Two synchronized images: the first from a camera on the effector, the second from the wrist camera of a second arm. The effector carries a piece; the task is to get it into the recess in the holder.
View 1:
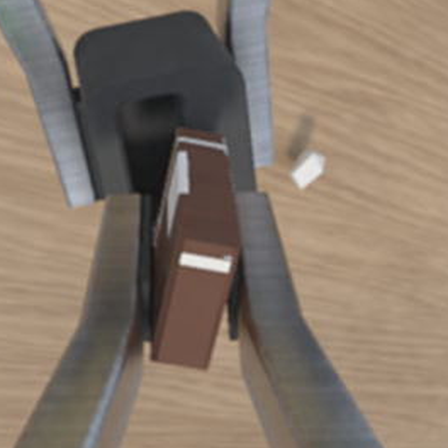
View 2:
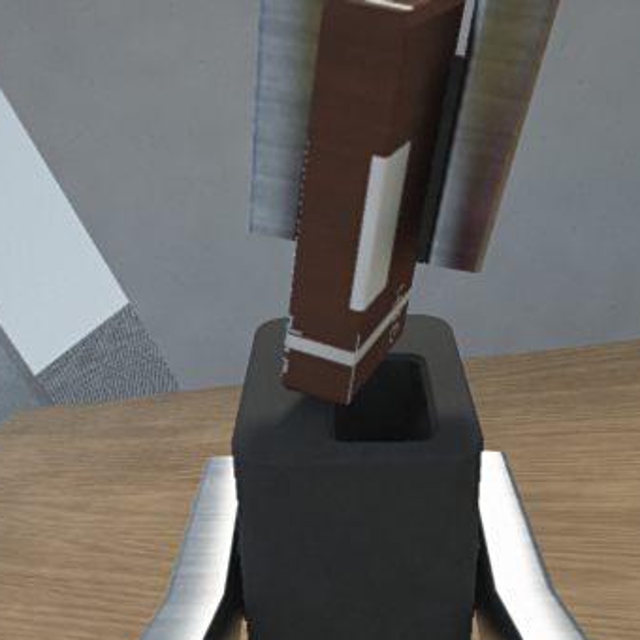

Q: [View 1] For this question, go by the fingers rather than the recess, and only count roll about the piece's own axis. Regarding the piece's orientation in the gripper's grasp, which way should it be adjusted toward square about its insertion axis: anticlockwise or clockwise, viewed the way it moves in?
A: Anticlockwise
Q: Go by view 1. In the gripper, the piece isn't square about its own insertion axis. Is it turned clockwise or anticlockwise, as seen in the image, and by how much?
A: clockwise, 13°
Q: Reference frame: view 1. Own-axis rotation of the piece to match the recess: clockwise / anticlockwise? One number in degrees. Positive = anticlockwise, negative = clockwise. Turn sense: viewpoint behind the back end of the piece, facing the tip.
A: 21
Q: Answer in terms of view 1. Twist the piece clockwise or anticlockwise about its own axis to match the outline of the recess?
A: anticlockwise
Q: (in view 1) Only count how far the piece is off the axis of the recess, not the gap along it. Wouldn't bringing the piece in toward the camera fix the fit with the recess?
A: Yes
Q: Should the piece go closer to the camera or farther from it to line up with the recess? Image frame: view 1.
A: Closer
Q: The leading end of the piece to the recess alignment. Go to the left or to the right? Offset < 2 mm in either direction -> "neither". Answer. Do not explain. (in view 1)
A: left
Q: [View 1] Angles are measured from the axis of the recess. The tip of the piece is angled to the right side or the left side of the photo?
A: It is angled to the right side.
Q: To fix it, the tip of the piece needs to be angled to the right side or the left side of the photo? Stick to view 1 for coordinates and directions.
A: It needs to be angled to the left side.
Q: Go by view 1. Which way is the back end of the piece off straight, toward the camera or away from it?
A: Toward the camera, by 8°.
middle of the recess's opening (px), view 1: (160, 162)
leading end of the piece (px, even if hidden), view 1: (188, 185)
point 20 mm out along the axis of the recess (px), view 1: (180, 220)
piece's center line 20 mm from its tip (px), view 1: (191, 236)
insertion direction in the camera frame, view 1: [-0.16, -0.51, 0.84]
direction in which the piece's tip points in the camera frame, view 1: [0.00, -0.44, 0.90]
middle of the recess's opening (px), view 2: (379, 393)
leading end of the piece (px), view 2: (344, 363)
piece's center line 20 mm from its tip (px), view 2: (369, 202)
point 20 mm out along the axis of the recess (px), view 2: (379, 223)
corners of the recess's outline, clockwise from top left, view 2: (333, 356), (419, 354), (435, 438), (332, 439)
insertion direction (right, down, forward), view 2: [0.02, 0.87, 0.49]
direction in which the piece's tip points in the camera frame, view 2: [-0.13, 0.80, 0.58]
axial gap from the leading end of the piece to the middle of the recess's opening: 2.1 mm
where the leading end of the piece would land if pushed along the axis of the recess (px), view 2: (344, 379)
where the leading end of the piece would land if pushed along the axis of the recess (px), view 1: (186, 179)
